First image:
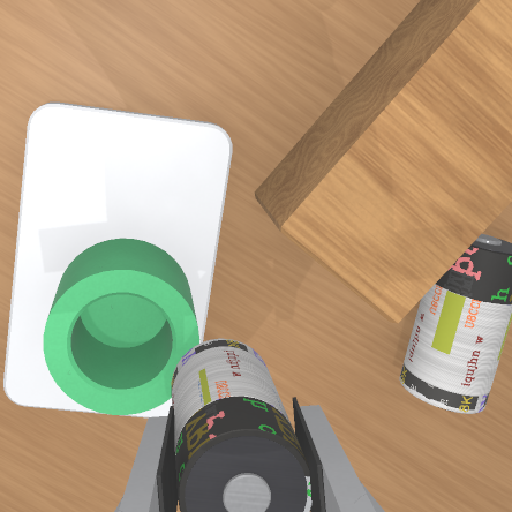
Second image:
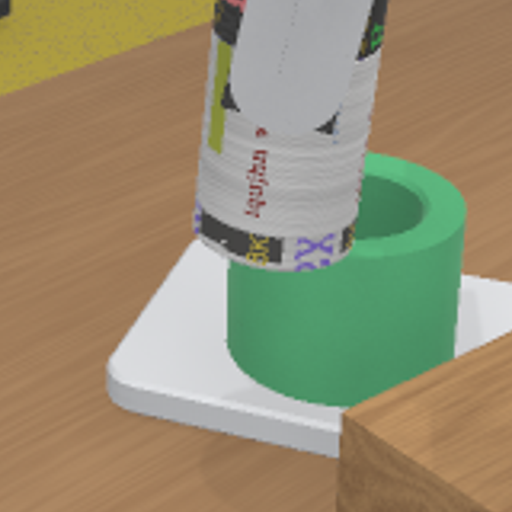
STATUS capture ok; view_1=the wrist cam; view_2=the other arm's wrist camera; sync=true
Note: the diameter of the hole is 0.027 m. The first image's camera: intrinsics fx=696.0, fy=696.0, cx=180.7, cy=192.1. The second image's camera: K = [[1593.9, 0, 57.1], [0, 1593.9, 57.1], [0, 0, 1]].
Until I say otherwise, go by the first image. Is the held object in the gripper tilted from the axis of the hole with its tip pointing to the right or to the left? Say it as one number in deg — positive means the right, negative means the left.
1
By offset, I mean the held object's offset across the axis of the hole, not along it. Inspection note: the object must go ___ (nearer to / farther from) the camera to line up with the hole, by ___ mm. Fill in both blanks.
Nearer to, 11.9 mm
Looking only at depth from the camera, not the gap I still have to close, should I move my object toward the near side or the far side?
Toward the near side.
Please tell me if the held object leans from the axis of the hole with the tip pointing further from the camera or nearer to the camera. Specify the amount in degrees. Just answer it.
further, 4°
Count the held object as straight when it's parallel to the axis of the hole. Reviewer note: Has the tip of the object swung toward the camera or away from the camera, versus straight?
The tip has swung 4° away from the camera.
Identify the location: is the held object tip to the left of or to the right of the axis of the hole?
right
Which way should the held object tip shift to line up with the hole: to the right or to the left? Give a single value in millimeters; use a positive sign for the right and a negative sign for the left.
-24.7
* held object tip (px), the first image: (220, 385)
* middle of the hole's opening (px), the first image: (121, 344)
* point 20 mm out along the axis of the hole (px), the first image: (119, 380)
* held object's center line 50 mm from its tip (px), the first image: (246, 494)
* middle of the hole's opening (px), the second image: (346, 200)
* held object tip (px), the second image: (272, 232)
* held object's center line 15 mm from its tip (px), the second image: (282, 149)
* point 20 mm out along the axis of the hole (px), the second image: (352, 96)
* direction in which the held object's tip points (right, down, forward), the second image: [-0.06, 0.92, 0.38]
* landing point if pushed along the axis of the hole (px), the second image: (271, 264)
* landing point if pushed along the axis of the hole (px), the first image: (218, 375)
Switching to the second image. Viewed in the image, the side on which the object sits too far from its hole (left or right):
Left
